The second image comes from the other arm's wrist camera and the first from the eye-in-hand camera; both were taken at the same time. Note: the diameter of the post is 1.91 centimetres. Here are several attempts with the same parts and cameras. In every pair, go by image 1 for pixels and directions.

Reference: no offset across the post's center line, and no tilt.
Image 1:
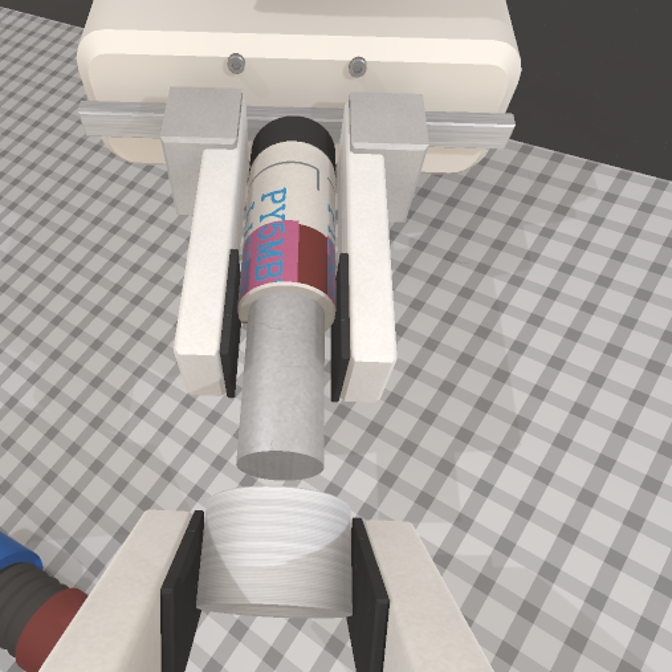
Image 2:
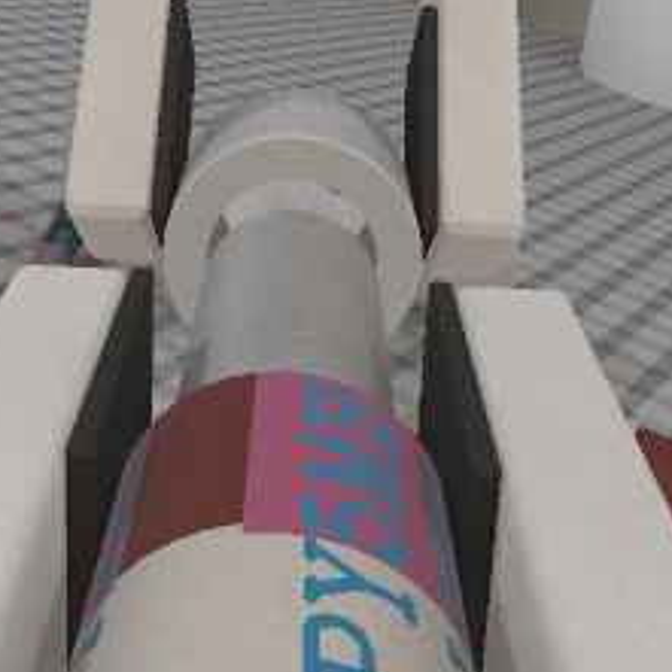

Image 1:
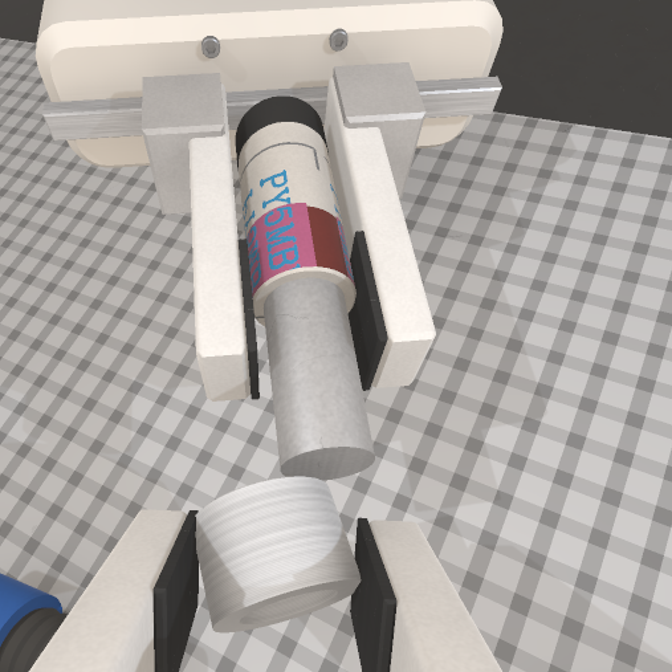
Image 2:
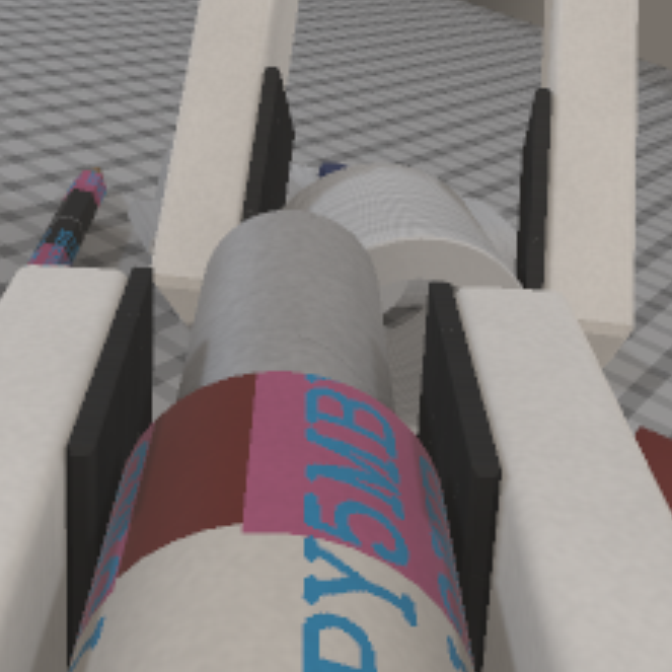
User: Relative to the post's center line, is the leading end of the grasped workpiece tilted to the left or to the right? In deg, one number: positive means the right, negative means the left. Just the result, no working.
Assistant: -11
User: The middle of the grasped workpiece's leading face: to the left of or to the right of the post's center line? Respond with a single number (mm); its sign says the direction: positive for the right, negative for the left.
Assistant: -14.5

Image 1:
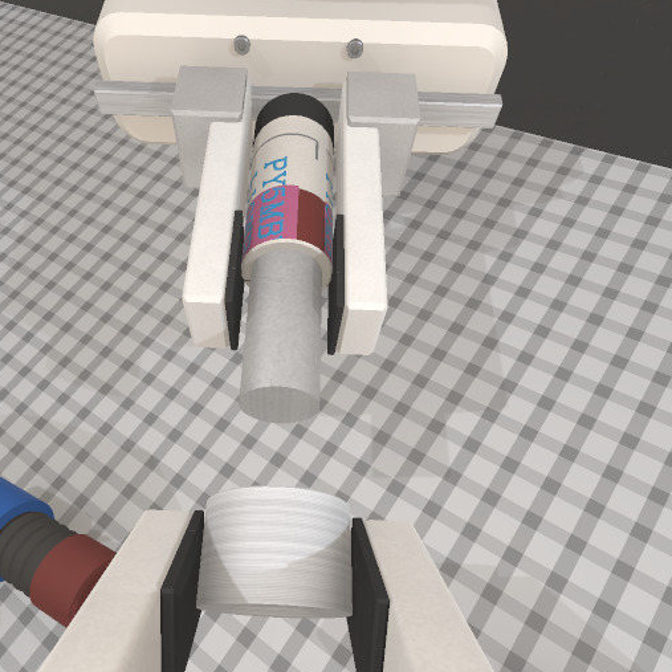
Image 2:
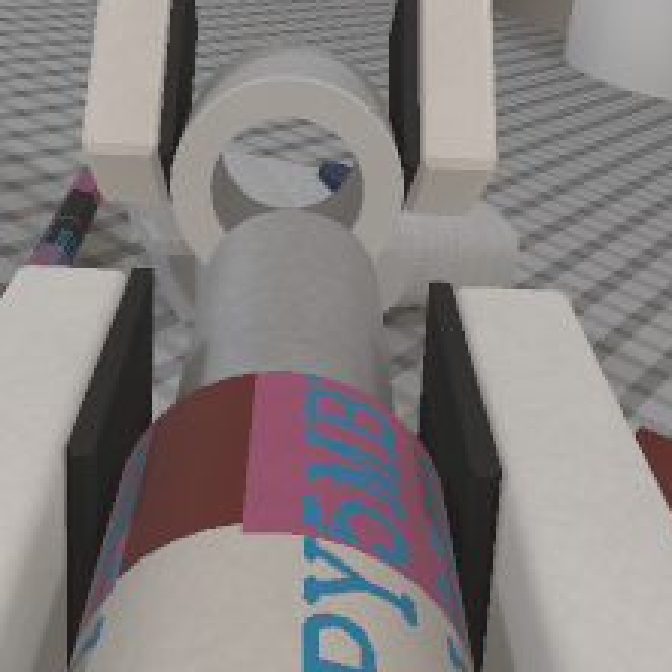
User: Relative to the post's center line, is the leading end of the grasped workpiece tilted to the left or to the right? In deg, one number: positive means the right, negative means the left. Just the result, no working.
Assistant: -1
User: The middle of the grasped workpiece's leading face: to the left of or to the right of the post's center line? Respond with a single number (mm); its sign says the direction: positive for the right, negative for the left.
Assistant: 1.0

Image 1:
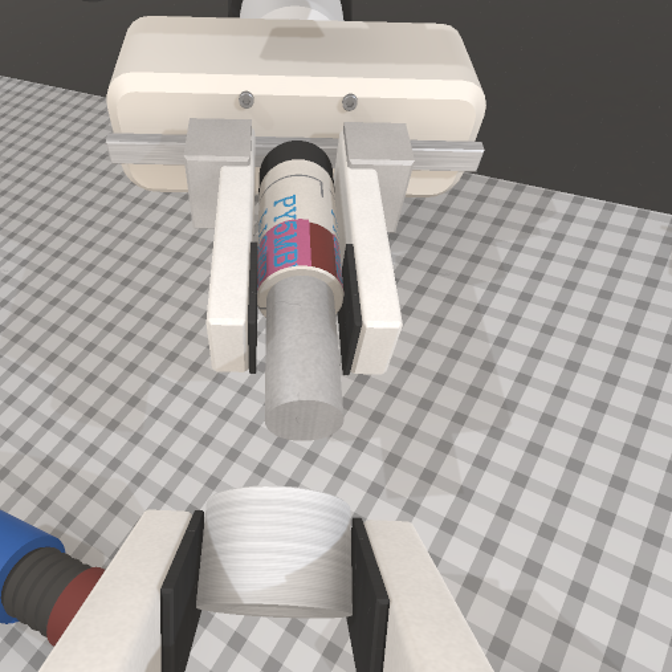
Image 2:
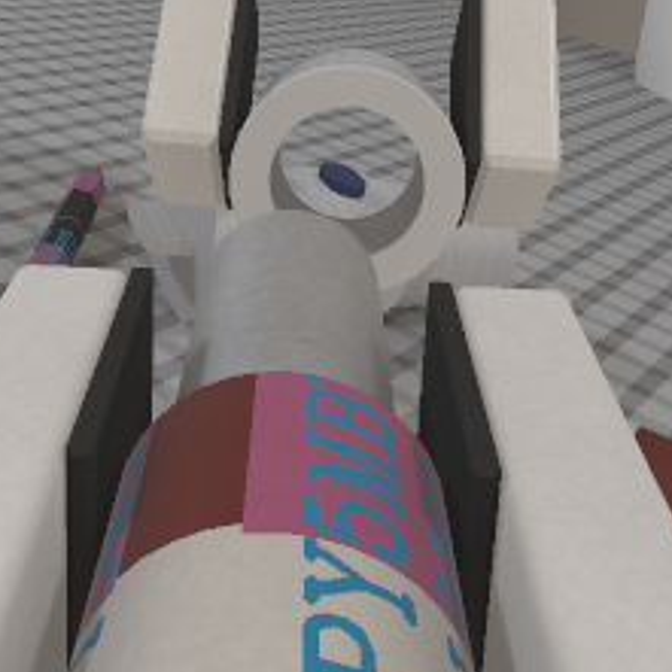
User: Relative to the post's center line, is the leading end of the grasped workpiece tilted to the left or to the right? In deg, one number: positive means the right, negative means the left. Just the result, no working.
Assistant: 3
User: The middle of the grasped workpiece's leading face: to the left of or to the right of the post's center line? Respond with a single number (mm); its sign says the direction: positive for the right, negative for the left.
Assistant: -6.2

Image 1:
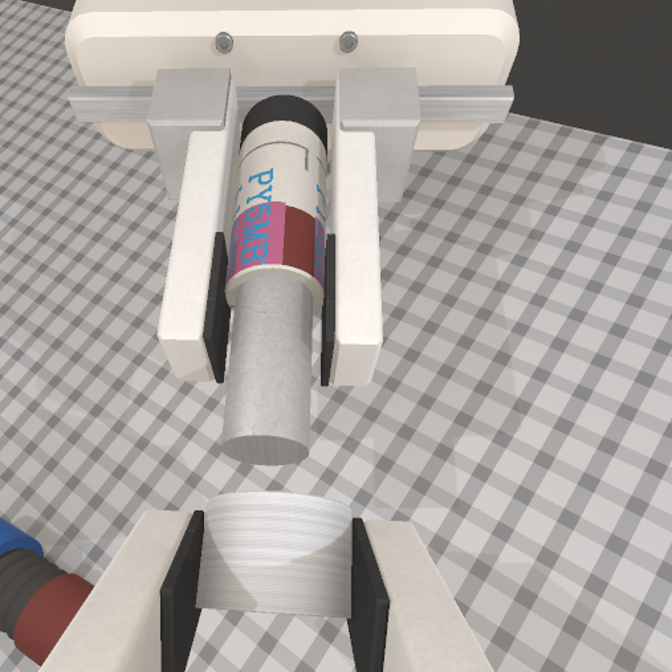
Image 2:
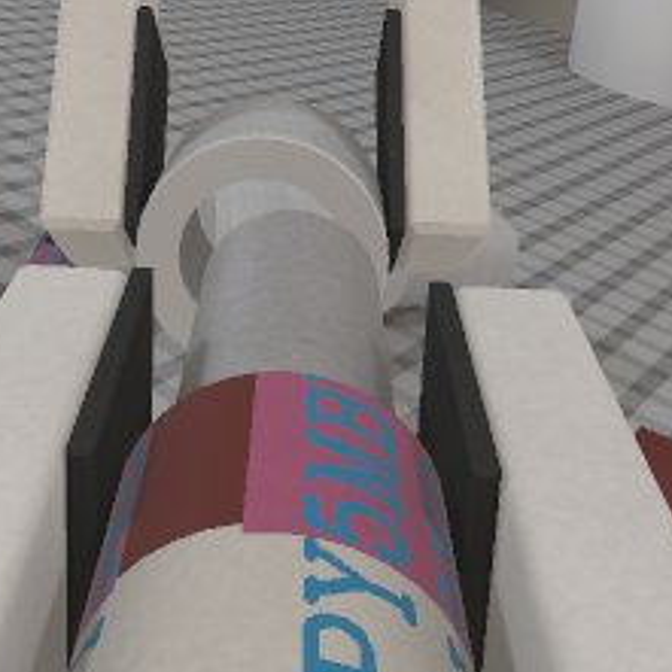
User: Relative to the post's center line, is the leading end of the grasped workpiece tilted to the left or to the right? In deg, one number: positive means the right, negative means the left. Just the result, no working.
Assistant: 1
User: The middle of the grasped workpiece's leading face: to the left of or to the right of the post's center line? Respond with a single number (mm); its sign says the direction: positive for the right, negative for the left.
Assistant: 3.7
